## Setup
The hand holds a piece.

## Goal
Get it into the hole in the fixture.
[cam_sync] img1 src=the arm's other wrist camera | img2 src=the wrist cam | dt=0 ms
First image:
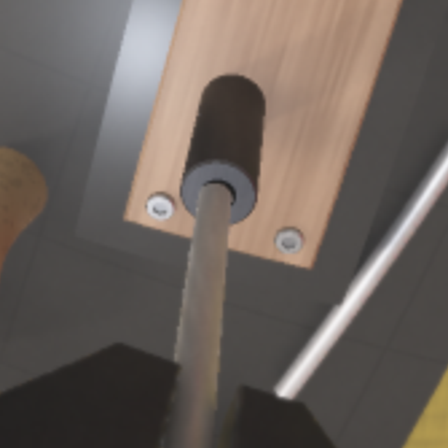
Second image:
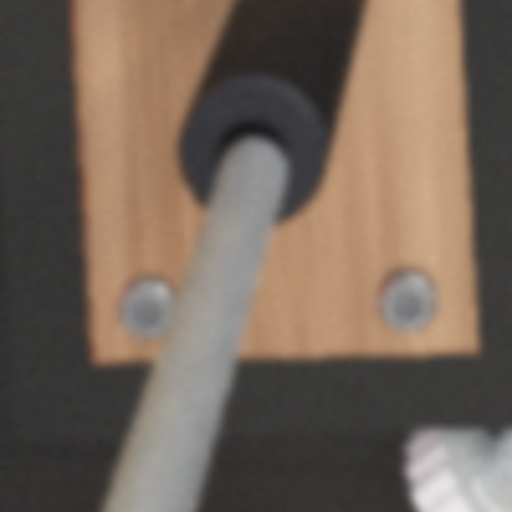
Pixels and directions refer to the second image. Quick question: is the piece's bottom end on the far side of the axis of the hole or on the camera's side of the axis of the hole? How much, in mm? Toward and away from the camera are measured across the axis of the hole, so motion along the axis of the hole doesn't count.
Far side, 0.1 mm
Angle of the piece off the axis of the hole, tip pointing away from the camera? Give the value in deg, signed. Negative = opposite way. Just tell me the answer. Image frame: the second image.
-3
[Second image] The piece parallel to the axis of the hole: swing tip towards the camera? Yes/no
No
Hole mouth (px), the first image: [218, 195]
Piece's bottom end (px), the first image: [215, 197]
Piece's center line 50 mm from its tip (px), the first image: [189, 432]
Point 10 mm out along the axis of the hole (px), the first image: [212, 232]
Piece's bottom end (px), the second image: [254, 170]
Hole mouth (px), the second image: [251, 155]
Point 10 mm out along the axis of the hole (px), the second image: [225, 234]
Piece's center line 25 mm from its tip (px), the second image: [174, 428]
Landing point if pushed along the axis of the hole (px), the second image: [258, 159]
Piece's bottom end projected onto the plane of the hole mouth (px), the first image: [215, 192]
